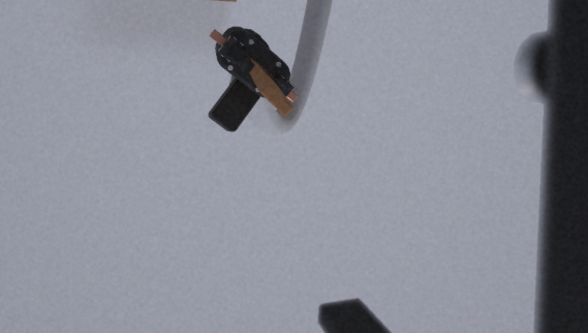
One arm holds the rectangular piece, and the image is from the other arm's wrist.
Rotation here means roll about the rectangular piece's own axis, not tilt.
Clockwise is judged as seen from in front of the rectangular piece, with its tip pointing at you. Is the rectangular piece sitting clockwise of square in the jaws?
yes
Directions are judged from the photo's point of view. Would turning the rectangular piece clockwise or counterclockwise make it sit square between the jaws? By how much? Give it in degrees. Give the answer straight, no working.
7.0 degrees counterclockwise
